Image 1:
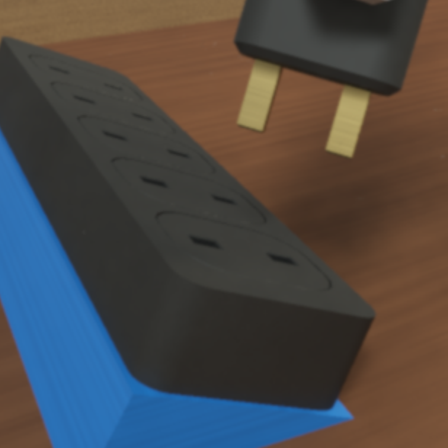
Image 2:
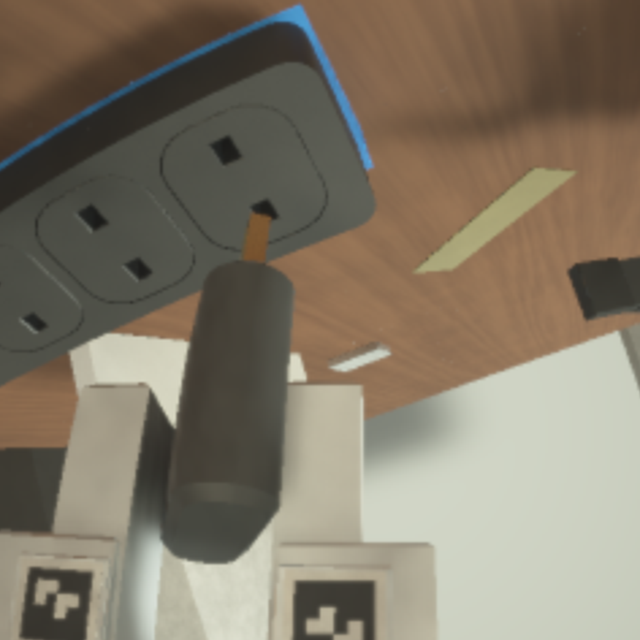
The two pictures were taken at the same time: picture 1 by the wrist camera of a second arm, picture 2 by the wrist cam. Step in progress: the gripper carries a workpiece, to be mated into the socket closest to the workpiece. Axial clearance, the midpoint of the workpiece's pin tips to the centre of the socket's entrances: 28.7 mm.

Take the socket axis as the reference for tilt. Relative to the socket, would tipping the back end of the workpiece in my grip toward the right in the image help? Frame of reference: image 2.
Yes
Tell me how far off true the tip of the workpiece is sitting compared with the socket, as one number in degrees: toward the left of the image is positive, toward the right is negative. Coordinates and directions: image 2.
-10.2°
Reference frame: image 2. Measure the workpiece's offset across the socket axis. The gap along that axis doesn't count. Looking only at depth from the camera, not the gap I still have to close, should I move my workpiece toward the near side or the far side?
Toward the far side.
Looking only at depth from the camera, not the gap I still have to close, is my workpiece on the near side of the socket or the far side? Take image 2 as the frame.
It's on the near side.
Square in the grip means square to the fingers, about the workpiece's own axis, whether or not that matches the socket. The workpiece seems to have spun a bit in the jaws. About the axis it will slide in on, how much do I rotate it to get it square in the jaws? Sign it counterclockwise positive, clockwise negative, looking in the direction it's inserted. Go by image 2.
20.9°
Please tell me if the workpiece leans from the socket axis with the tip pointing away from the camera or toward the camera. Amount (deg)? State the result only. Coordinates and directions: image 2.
Toward, 4.8°
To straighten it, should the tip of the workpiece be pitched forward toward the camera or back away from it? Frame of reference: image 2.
The tip should be pitched back away from the camera.
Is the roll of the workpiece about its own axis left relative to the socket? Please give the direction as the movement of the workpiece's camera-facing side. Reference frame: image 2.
No
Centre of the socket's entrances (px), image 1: (244, 250)
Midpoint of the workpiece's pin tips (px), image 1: (294, 142)
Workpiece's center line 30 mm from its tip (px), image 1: (330, 20)
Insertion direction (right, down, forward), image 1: [-0.38, 0.90, 0.21]
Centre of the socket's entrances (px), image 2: (246, 183)
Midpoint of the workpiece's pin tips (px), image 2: (246, 257)
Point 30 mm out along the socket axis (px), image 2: (253, 265)
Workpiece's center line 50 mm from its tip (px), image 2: (218, 474)
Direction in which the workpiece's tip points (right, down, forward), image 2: [0.00, -0.89, 0.45]
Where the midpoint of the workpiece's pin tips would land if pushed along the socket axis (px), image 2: (239, 180)
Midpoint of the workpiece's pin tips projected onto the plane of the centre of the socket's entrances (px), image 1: (249, 250)
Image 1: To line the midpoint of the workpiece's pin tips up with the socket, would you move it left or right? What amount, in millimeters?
Left, 1.0 mm
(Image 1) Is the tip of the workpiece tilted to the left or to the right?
The tip is tilted to the right.
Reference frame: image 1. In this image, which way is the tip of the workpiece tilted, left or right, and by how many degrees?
Right, 6.3 degrees
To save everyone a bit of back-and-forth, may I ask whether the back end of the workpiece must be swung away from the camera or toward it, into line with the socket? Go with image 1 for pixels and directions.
Toward
